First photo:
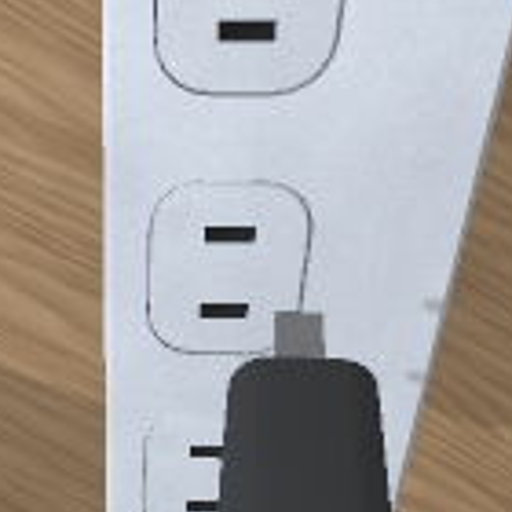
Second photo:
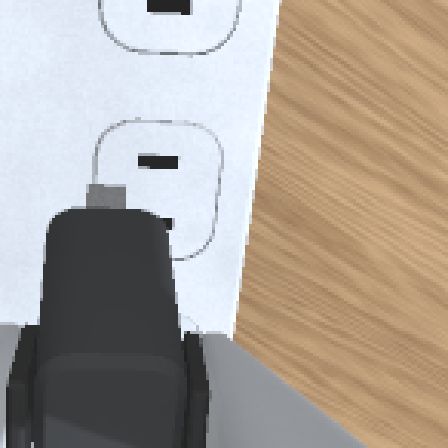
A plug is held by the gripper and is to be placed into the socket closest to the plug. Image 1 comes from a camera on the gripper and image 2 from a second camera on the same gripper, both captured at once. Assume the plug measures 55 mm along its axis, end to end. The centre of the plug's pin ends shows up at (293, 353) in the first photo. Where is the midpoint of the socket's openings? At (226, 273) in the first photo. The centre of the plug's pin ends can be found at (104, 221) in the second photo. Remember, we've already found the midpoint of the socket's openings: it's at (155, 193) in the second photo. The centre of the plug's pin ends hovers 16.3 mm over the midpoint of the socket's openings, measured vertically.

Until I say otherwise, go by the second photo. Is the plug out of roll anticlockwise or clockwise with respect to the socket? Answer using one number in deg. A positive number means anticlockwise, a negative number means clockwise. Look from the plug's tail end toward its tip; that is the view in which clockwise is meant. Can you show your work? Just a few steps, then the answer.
Across its tip, its midline runs from (85, 220) to (122, 222)
Matched to the socket, that would run from (85, 220) to (122, 222)
So it's rolled about 0°
Answer: 0
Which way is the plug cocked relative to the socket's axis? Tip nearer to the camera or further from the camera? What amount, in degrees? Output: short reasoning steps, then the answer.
If it were straight, the plug would be seen about 29° from end-on
It's seen about 29° from end-on
Its tail end leans 29 - 29 = 0°
Answer: 0°
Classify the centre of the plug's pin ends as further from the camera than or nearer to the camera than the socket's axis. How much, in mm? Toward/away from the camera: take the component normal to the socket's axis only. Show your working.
The second photo: tip at (104, 221), socket at (155, 193)
The first photo: tip at (293, 353), socket at (226, 273)
Let g be the gap along the axis, d the offset away from the second photo's camera, and s the offset to the right in the second photo
s ≈ -9.0 mm
In the second photo it looks 4.5 mm out along the axis: 0.46 g + 0.89 d + 0.05 s = 4.5
In the first photo it looks 11.4 mm out along the axis: 0.52 g - 0.85 d - 0.06 s = 11.4
Solving: g = 16.2 mm, d = -2.8 mm
Answer: 2.8 mm nearer
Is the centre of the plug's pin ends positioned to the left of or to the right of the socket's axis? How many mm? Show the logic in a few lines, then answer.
Tip at (104, 221), socket at (155, 193)
Gap along the axis ≈ 16.3 mm
Pushed straight in, it lands at (107, 178)
Its miss has a component of 48.8 px to the left
Scale that way ≈ 5.4 px/mm
Offset = 48.8 / 5.4 = 9.0 mm
Answer: 9.0 mm left
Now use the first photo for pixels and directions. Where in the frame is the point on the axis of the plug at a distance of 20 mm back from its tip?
(294, 446)
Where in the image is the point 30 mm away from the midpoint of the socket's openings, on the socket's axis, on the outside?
(230, 398)
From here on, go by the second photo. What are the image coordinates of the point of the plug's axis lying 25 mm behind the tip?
(106, 304)
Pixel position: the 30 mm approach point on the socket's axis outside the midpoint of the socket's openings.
(158, 280)
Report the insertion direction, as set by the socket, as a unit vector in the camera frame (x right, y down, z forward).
[0.01, -0.57, 0.82]
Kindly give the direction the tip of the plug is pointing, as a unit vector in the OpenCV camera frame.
[-0.03, -0.57, 0.82]
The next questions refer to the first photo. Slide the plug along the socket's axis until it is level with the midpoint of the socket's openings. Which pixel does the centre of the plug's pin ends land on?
(286, 289)
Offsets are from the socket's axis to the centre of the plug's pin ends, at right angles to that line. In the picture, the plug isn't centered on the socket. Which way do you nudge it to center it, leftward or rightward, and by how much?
Leftward, 8.7 mm
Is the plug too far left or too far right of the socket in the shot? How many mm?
Right, 8.7 mm
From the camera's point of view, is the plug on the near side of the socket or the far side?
The far side.
